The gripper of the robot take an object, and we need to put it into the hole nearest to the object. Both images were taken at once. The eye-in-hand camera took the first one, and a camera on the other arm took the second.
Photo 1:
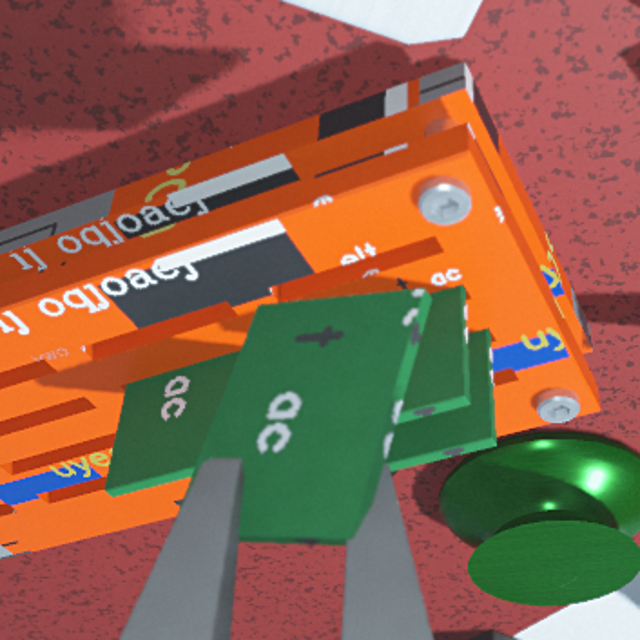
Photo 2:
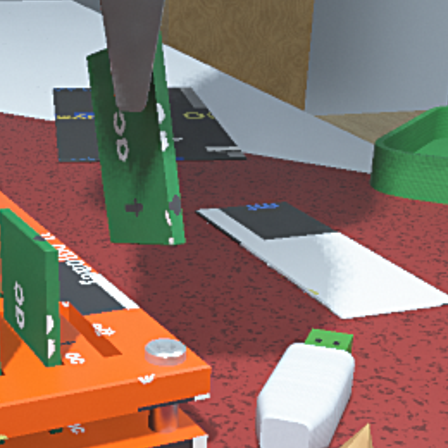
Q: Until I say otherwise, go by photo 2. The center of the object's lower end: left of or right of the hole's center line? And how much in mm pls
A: 10.3 mm right
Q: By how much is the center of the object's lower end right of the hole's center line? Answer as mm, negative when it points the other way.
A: 10.3
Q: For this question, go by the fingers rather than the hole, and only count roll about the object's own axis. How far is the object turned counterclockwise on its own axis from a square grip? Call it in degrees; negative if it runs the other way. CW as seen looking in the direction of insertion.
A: 27
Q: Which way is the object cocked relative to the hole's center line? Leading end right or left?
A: Right
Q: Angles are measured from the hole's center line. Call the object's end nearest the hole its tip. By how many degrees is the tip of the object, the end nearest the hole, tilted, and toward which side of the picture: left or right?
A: 8° to the right
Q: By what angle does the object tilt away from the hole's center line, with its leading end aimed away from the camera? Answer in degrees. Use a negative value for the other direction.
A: -14
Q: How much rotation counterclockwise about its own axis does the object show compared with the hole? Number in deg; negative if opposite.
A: 2
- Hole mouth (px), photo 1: x=354, y=270
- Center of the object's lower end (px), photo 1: x=342, y=300
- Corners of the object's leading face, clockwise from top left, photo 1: x=258, y=303, x=424, y=286, x=432, y=297, x=267, y=313
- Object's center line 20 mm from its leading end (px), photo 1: x=293, y=442
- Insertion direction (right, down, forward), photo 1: [0.00, -0.78, 0.63]
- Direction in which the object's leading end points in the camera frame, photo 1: [0.24, -0.83, 0.50]
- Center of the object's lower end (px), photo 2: x=145, y=243
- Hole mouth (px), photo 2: x=85, y=327
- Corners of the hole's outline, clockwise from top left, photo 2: x=51, y=304, x=68, y=301, x=123, y=354, x=104, y=357
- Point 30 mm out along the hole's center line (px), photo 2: x=83, y=155
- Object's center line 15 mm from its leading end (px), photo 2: x=134, y=152
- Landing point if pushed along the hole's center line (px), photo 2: x=144, y=326
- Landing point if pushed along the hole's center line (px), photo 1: x=346, y=215
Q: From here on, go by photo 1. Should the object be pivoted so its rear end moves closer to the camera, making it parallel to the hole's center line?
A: Yes
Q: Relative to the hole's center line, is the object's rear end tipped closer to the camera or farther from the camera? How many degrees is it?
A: 9° farther
